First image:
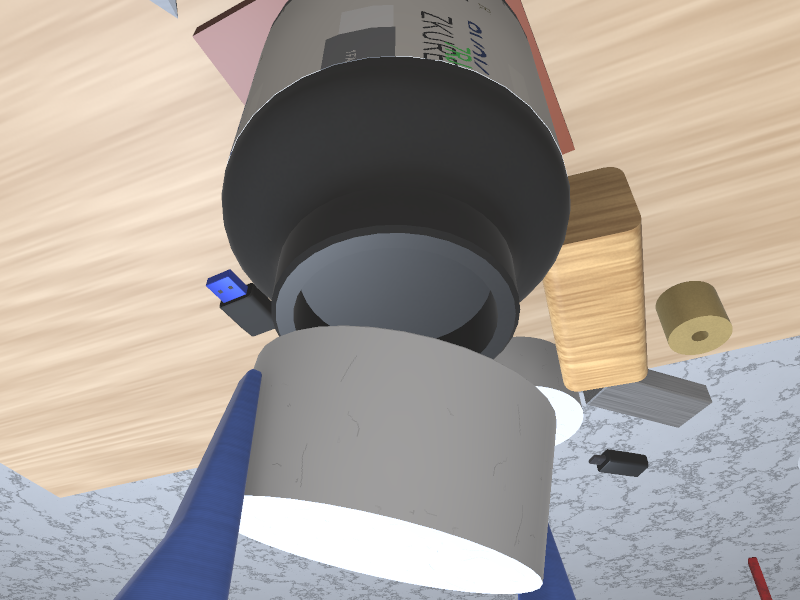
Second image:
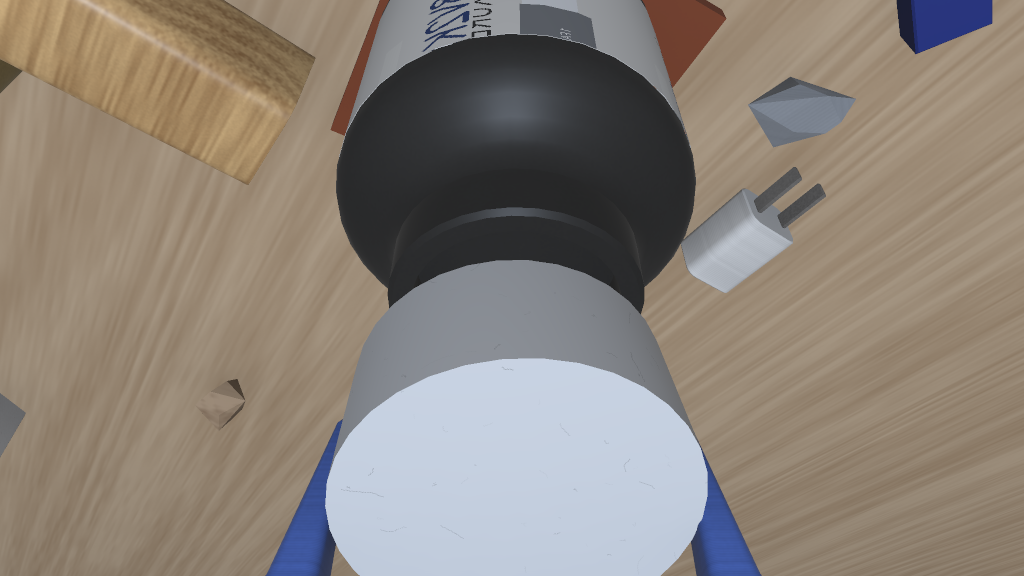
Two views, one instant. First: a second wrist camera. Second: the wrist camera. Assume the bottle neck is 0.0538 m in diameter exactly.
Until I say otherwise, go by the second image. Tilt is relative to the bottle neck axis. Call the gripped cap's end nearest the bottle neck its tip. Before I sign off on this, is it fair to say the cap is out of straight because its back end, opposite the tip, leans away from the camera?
No

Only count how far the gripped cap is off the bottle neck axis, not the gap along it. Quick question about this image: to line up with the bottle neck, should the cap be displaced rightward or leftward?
It should be displaced rightward.

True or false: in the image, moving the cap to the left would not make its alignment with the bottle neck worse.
False

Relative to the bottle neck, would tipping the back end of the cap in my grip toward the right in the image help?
No

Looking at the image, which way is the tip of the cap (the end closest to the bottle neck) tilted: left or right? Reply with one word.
left

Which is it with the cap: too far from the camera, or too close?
Too far from the camera, 1.2 mm.
